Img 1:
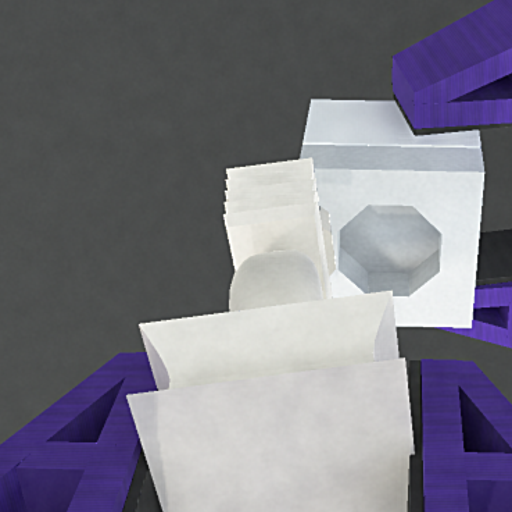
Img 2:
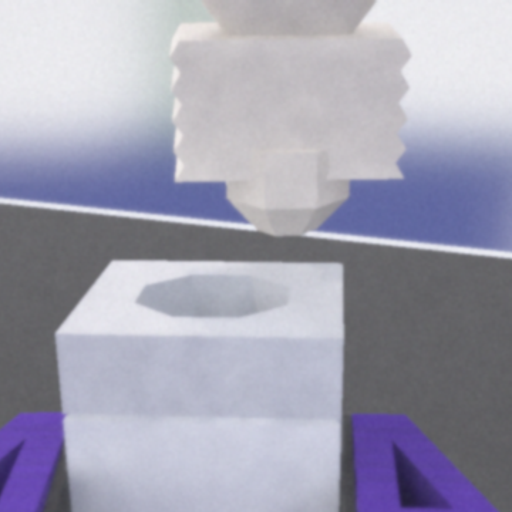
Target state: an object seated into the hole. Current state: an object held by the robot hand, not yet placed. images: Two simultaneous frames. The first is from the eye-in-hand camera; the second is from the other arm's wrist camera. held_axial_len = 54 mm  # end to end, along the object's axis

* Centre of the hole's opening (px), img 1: [389, 252]
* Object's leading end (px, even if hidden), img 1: [282, 222]
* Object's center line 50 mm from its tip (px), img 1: [291, 475]
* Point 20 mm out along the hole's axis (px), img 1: [387, 334]
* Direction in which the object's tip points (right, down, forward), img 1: [-0.09, -0.61, 0.79]
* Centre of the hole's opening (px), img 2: [214, 294]
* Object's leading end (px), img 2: [286, 225]
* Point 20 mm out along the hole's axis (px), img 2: [208, 73]
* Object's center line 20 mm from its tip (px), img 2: [288, 25]
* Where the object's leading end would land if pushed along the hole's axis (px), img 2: [286, 258]
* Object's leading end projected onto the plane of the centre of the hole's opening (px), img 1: [285, 209]

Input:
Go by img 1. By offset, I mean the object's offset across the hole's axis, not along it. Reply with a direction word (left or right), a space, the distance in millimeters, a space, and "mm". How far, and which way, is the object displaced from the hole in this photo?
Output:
left 14.7 mm

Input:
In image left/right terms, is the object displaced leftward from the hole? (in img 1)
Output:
Yes

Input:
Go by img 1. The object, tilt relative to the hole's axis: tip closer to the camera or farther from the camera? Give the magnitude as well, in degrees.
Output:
Farther, 1°

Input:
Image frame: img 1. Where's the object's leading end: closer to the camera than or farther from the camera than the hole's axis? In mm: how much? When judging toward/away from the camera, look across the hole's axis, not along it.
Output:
Closer, 4.7 mm

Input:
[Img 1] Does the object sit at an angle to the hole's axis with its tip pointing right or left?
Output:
Left

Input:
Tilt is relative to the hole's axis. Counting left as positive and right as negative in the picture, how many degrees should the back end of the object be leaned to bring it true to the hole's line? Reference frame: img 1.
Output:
6°

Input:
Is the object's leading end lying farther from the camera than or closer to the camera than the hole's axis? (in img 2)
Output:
Farther

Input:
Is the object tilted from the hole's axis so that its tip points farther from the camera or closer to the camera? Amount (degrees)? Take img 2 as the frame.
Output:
Farther, 6°

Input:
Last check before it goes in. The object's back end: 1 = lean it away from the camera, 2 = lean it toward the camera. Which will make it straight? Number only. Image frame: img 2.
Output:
1
